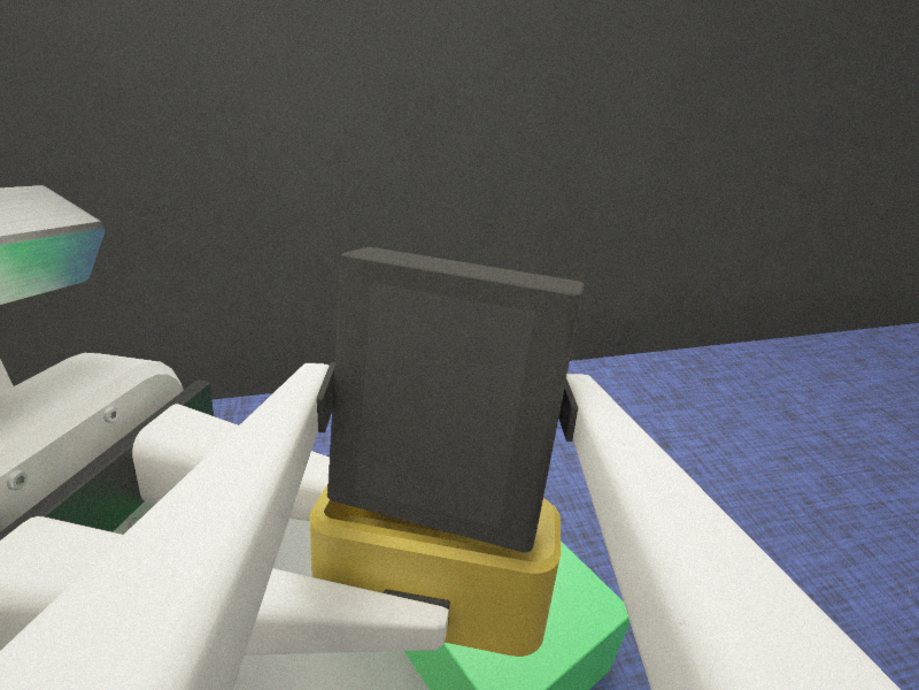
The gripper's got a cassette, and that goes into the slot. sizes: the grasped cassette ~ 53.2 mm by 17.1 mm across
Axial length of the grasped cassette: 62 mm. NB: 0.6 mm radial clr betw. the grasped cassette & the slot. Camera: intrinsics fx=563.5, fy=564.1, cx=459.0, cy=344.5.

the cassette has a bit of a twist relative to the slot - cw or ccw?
cw
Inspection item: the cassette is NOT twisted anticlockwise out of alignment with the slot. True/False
True
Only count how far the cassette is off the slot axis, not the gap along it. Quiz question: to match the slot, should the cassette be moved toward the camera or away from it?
Away from it
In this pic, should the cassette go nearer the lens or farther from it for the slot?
Farther
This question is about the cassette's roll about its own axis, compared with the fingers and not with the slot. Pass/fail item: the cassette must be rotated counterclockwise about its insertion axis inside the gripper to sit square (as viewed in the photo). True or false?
True
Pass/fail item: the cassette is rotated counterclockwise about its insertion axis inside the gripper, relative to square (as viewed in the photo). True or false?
False
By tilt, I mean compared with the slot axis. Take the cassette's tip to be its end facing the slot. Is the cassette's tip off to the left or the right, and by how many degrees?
The left, 2°
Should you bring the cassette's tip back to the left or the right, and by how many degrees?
The right, 2°
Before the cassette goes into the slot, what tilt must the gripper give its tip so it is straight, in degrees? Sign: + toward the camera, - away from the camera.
-7°
